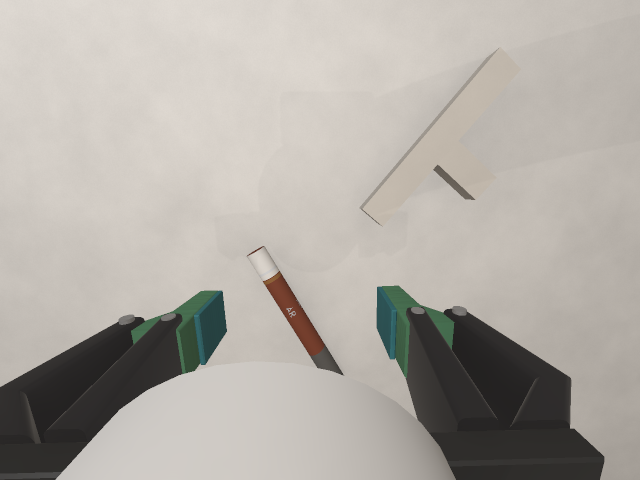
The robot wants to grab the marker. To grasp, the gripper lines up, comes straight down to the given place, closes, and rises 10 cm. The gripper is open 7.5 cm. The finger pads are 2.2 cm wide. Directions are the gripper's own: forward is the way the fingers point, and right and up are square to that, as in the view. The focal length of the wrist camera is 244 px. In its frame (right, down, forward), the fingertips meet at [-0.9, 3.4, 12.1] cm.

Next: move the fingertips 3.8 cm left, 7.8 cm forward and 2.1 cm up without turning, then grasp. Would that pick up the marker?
No.
